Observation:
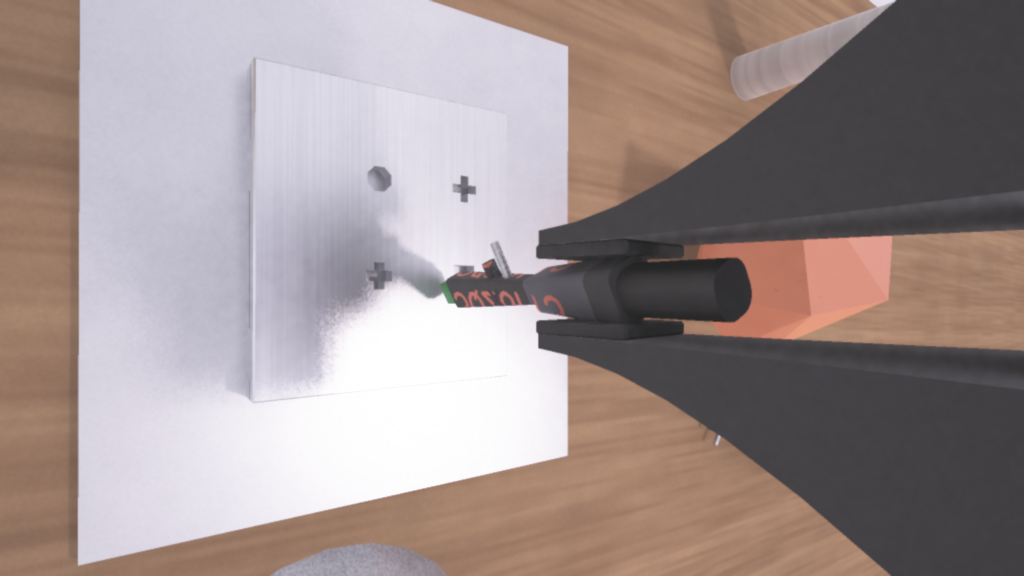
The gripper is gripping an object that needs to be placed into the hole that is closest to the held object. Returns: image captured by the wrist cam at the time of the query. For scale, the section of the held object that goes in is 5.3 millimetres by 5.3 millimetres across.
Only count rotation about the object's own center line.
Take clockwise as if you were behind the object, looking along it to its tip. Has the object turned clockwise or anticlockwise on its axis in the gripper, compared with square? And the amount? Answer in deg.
anticlockwise, 27 degrees
